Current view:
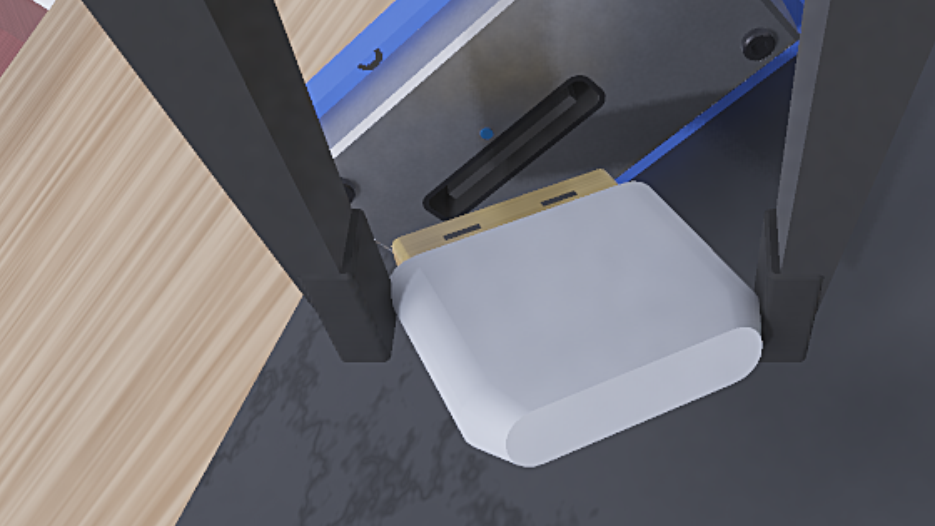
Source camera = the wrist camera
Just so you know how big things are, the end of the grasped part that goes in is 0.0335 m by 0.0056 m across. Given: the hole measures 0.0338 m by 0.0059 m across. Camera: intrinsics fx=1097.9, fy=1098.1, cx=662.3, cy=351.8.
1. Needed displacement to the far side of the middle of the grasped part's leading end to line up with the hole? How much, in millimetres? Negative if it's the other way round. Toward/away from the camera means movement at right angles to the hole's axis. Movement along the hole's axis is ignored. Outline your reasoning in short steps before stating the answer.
Leading end at (504, 217), hole at (512, 152)
Gap along the axis ≈ 19.3 mm
Pushed straight in, it lands at (487, 133)
Its miss has a component of 22.7 px to the near side
Scale that way ≈ 4.98 px/mm
Offset = 22.7 / 4.98 = 4.6 mm
Answer: 4.6
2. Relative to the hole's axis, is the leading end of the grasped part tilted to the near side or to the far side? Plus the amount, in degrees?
10° to the far side
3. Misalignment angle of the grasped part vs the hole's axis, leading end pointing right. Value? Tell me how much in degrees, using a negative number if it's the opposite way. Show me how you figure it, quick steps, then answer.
Leading end at (504, 217)
30 mm back along its center line: (589, 329)
If it were straight, that would be at (535, 376)
The difference has a component of 61.7 px right
At about 7.87 px/mm, that's 61.7 / 7.87 = 7.8 mm
Its rear end leans asin(7.8 / 30) = 15° that way, so its leading end points left
Answer: -15
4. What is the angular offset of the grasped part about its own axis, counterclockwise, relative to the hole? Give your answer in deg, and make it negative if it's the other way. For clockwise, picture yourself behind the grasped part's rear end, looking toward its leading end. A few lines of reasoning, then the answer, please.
Across its leading end, its midline runs from (393, 255) to (607, 181)
Matched to the hole, that would run from (431, 302) to (579, 129)
So it's rolled about 36° clockwise
Answer: -36
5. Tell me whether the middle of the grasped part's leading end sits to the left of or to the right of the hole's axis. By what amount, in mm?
3.2 mm left
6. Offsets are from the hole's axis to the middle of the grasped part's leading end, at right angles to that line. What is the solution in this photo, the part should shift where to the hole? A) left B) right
B
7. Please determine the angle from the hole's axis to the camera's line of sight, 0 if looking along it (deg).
40
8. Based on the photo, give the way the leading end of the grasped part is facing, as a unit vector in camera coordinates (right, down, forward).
[-0.46, -0.56, 0.69]
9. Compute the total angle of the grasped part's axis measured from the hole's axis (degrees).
18
